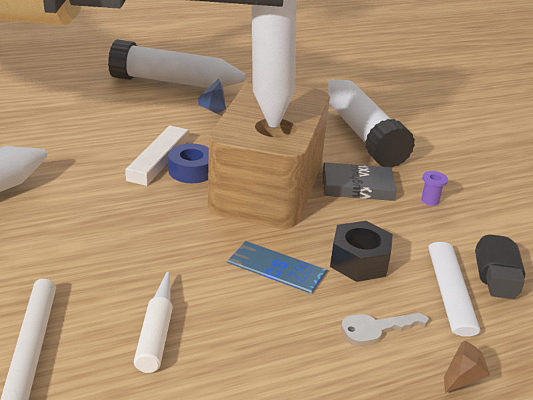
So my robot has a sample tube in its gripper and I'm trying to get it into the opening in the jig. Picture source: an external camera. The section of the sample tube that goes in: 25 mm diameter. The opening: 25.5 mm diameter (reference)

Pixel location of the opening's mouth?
(275, 127)

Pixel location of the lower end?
(273, 125)

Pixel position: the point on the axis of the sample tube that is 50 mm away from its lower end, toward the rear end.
(273, 44)

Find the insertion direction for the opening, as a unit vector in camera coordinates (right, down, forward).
[-0.07, 0.84, 0.54]

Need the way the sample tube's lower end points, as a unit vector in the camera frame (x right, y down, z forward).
[0.00, 0.87, 0.49]

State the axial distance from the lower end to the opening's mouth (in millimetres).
2 mm

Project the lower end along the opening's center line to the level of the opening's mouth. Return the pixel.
(273, 127)

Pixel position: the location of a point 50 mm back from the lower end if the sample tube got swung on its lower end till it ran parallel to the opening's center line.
(280, 46)

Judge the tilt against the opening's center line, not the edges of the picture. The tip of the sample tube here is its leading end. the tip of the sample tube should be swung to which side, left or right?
left

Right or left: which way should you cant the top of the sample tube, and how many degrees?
Right, 4 degrees

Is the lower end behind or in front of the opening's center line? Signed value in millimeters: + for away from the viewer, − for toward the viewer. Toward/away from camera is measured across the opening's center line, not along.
0

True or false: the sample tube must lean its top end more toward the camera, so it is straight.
True

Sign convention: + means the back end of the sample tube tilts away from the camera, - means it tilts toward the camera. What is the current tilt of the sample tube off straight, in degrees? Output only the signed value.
+4
